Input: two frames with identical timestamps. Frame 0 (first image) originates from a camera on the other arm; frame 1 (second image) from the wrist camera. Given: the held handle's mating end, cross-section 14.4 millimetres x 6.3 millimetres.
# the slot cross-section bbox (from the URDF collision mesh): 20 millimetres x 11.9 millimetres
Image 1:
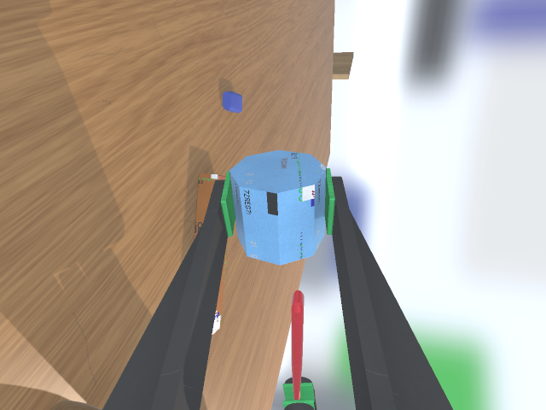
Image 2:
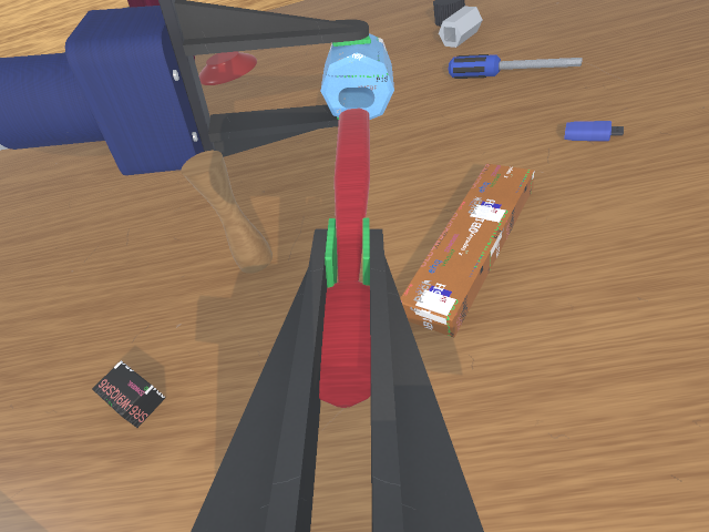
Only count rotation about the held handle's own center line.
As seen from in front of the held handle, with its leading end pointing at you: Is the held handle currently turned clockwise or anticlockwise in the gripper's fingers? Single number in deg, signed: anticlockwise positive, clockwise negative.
-5

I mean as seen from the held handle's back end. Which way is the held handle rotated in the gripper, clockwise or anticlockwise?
Anticlockwise

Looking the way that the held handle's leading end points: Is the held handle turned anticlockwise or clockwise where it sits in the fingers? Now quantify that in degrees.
5 deg anticlockwise
